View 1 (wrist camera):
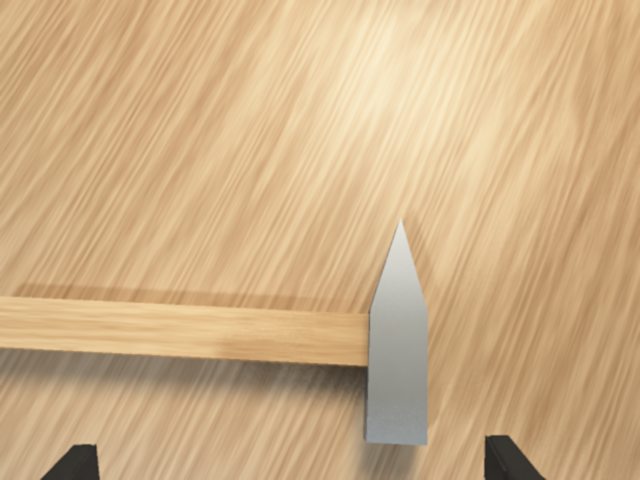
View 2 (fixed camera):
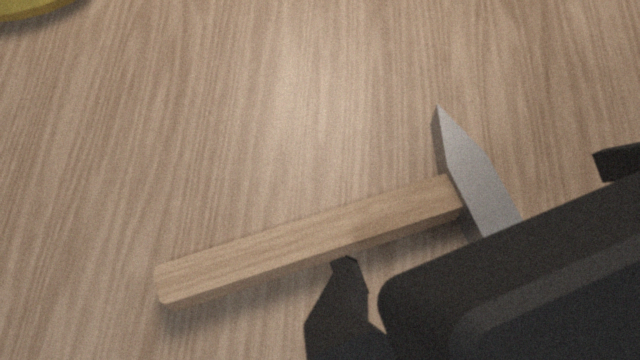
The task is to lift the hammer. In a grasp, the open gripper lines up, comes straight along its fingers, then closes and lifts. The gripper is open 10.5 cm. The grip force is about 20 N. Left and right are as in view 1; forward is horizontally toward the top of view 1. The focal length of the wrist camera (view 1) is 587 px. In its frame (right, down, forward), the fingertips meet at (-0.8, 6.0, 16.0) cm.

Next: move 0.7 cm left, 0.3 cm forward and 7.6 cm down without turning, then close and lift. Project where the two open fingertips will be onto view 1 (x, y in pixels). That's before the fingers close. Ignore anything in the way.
(154, 434) and (417, 428)

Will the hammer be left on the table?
Yes.

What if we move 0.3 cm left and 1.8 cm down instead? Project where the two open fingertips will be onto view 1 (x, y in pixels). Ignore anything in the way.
(112, 457) and (460, 449)

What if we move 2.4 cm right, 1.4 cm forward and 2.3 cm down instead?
(207, 407) and (538, 400)
